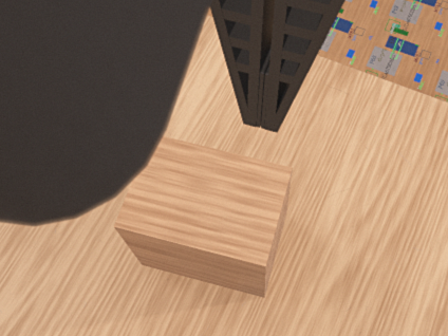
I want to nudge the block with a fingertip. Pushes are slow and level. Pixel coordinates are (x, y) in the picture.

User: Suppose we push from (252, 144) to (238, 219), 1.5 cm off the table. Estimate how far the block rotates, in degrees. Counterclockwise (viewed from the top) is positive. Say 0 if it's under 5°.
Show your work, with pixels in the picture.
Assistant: In the picture, it goes mostly down.
The center of mass is at (211, 220). Projected to the push's height, it's at (214, 231).
The push's line passes right of the center of mass.
Pushing down, right of the center of mass, turns it clockwise.
Answer: -13
